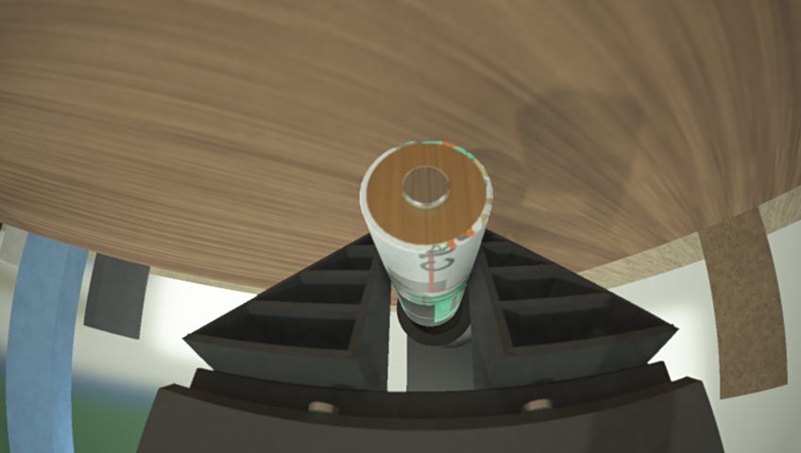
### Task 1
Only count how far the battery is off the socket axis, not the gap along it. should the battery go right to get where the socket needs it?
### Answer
no

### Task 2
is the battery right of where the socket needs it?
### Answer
yes

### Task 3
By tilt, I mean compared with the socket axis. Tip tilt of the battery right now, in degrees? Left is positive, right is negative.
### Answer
+10°

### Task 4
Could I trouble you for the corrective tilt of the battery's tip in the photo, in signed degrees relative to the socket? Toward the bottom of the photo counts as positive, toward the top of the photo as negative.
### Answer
-3°

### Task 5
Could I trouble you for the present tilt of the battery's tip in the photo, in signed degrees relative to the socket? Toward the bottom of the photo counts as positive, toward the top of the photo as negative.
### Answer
+3°

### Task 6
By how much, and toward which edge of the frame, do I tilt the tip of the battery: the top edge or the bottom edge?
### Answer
3° toward the top edge
